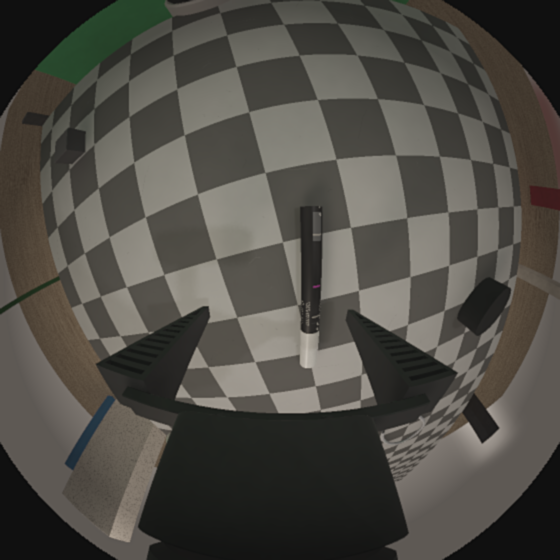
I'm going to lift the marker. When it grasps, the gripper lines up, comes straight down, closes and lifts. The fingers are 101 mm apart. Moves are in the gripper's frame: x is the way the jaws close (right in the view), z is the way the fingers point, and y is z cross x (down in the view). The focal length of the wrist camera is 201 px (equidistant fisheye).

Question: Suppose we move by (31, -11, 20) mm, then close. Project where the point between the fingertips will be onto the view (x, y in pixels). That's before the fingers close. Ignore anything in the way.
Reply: (318, 290)

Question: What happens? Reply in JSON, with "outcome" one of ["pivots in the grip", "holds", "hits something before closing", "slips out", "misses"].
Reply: {"outcome": "holds"}

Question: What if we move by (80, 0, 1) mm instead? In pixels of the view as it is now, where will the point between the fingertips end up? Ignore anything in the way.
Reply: (380, 313)

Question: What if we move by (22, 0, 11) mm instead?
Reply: (306, 307)
